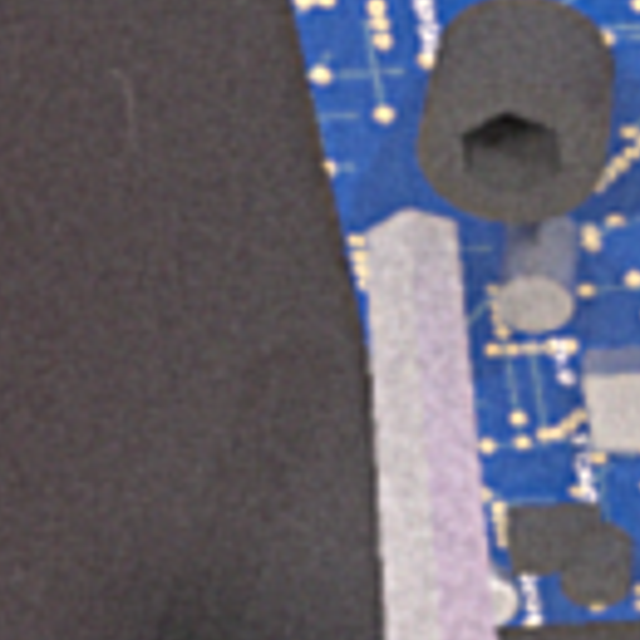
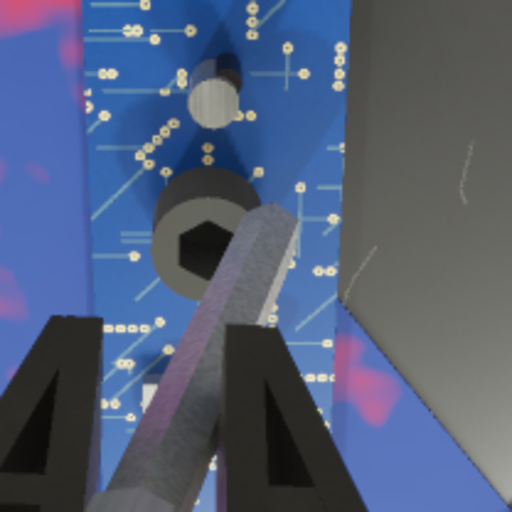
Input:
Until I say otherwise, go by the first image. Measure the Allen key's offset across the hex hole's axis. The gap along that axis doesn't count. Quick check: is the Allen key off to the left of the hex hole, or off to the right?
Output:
It's off to the left.

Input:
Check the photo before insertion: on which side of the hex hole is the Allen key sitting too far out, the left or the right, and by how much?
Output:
The left, 6.0 mm

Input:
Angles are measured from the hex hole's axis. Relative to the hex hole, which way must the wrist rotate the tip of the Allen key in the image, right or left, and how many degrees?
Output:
Right, 11.1 degrees

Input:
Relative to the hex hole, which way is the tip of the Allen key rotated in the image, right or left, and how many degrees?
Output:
Left, 11.1 degrees

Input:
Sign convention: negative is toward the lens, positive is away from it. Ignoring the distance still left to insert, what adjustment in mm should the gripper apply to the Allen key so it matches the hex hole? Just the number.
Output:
-6.2
